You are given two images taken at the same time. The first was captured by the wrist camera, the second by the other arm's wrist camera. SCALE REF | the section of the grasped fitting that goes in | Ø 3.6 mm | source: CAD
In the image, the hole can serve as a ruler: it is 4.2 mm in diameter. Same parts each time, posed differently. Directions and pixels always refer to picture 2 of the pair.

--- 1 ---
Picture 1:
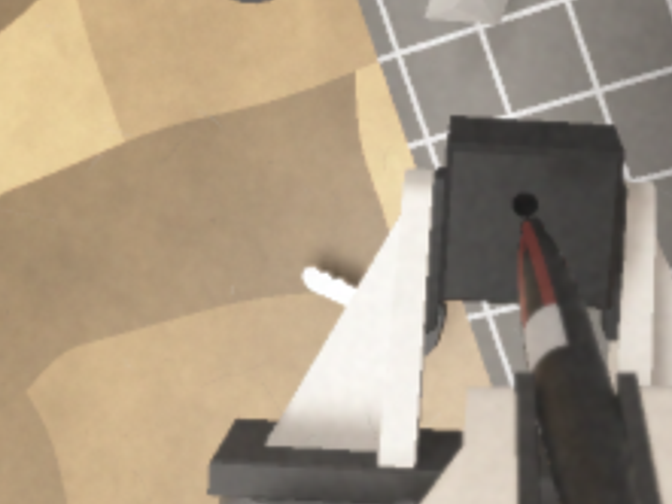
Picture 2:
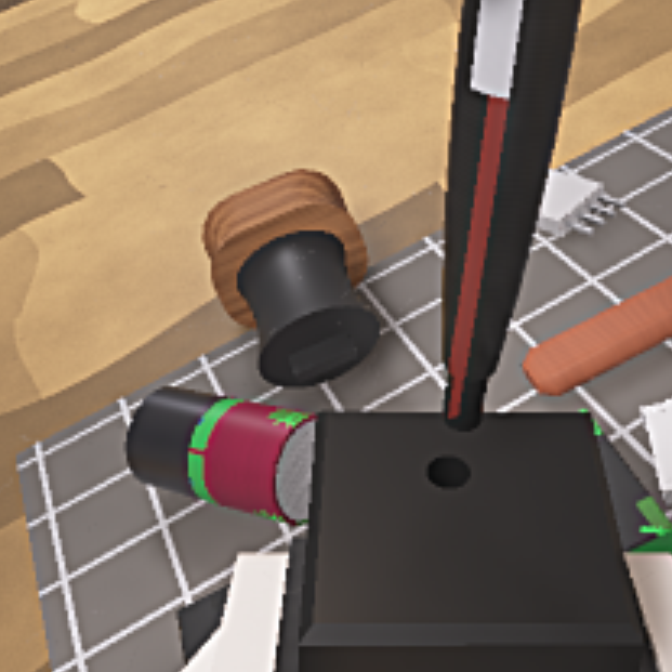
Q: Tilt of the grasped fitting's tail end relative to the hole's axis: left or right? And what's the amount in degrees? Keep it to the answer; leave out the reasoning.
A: 3 degrees right
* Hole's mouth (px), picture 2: [448, 472]
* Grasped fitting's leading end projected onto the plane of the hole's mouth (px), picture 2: [457, 477]
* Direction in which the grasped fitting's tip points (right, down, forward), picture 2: [-0.09, 0.88, 0.47]

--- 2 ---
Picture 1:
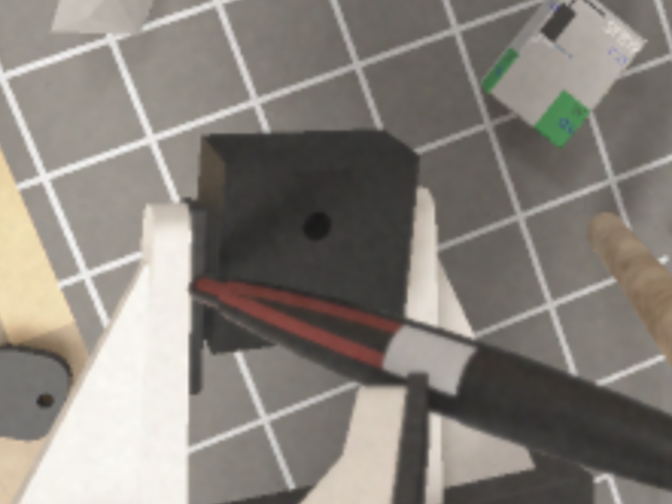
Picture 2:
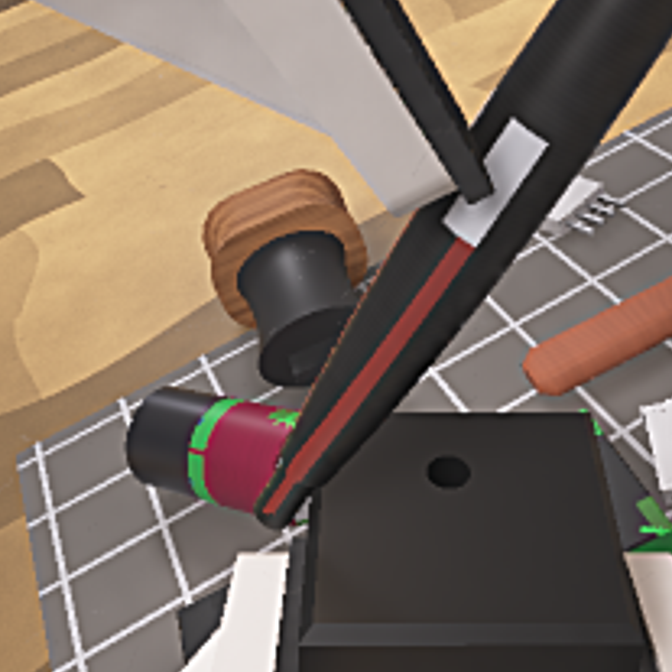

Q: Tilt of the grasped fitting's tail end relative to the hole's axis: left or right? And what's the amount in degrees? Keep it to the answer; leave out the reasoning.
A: 29 degrees right
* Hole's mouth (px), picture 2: [448, 472]
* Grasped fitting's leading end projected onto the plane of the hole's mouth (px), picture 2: [271, 524]
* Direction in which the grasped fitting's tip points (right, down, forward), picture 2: [-0.50, 0.79, 0.36]

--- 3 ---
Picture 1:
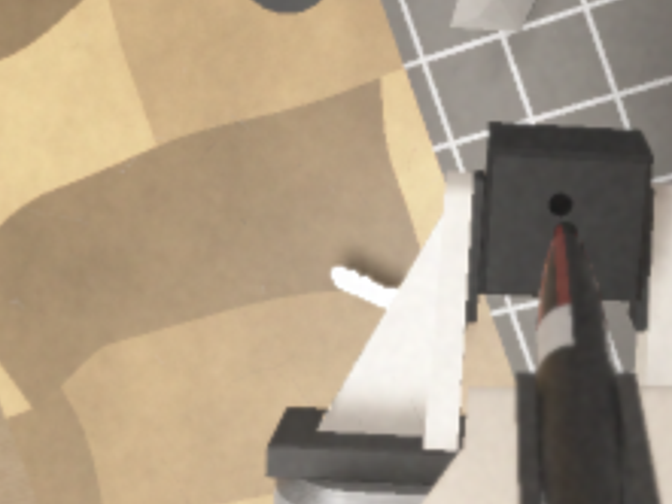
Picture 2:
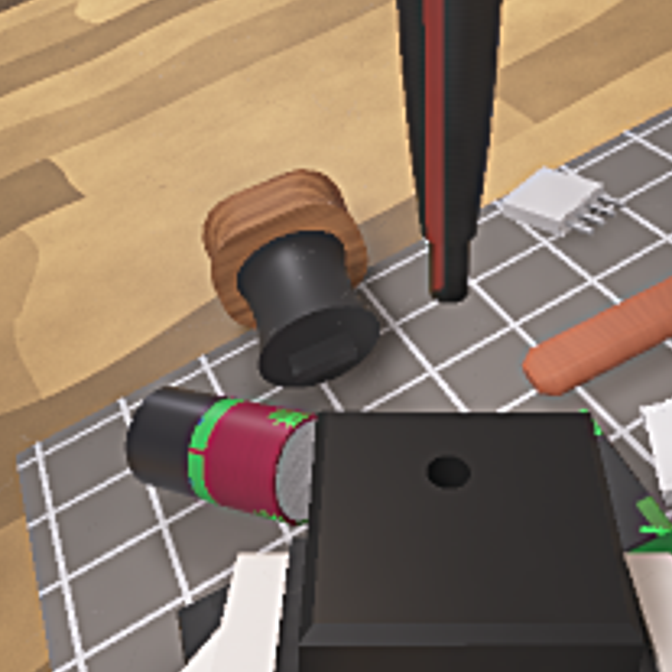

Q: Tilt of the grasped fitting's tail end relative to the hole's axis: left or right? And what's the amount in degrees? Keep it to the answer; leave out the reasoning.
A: 3 degrees left
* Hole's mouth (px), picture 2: [448, 472]
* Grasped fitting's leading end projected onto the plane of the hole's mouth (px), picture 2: [440, 449]
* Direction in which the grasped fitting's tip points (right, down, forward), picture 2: [0.01, 0.89, 0.46]
